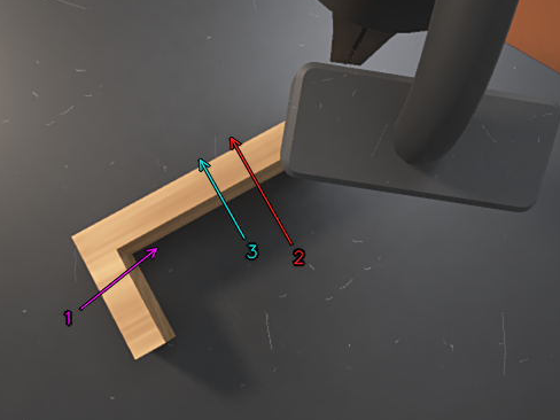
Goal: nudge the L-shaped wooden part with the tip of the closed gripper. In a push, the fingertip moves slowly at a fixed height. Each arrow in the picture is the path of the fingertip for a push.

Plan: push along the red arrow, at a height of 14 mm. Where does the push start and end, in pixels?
From (291, 244) to (231, 138)

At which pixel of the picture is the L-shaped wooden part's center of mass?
(194, 214)

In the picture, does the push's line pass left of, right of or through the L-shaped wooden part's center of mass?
Right of it

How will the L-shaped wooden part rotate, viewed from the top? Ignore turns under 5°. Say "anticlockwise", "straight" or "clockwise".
anticlockwise
